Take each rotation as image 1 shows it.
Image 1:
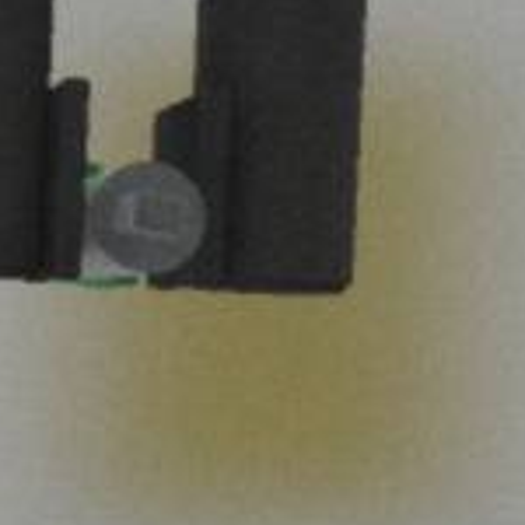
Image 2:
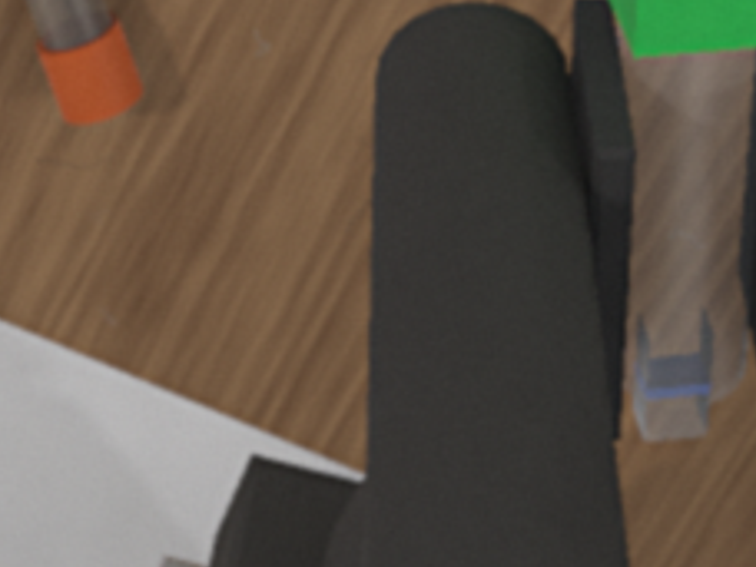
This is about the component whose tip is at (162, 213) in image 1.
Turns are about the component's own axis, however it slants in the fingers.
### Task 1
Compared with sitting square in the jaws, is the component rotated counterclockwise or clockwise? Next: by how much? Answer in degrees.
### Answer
Clockwise, 9°

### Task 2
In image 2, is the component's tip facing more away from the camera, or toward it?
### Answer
Away
